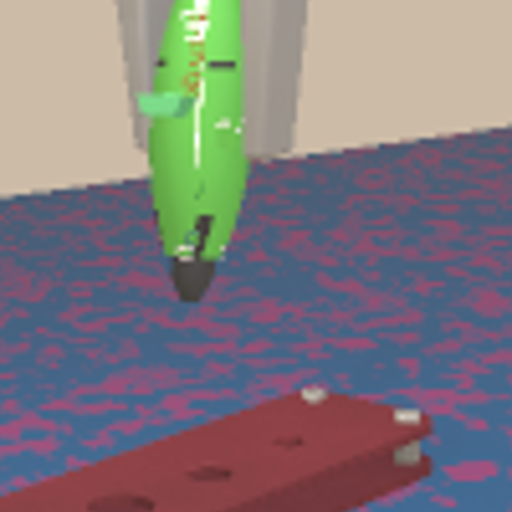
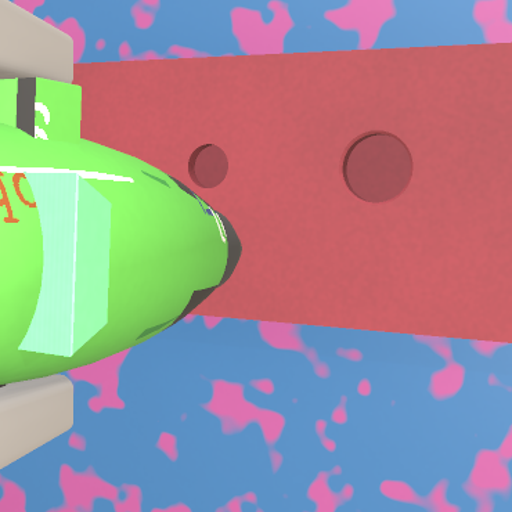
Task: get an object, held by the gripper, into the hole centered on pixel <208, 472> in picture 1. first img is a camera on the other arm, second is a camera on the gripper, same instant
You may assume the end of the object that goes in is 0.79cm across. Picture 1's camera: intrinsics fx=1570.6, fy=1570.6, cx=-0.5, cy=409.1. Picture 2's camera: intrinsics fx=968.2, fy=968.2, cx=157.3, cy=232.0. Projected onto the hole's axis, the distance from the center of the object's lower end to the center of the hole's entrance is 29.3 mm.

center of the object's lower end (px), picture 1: (190, 300)
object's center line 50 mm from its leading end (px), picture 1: (208, 18)
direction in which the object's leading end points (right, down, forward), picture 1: [-0.04, 0.97, 0.22]
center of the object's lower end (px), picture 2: (225, 248)
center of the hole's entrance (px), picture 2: (375, 167)
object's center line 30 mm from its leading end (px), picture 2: (11, 253)
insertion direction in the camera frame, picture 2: [0.47, 0.00, 0.88]
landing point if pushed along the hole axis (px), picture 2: (321, 245)
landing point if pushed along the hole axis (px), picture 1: (193, 452)

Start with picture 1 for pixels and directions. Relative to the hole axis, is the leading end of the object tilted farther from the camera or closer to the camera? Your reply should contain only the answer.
closer

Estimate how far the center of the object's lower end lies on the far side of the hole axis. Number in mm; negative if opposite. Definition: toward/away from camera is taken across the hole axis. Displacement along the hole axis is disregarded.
11.3

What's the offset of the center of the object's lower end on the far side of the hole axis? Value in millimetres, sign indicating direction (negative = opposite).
11.3

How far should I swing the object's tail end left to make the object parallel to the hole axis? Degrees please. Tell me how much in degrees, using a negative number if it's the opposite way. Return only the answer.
4.8

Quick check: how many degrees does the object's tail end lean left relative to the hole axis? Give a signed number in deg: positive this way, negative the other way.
-4.8

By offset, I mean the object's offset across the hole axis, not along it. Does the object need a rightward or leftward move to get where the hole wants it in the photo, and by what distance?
Rightward, 2.8 mm
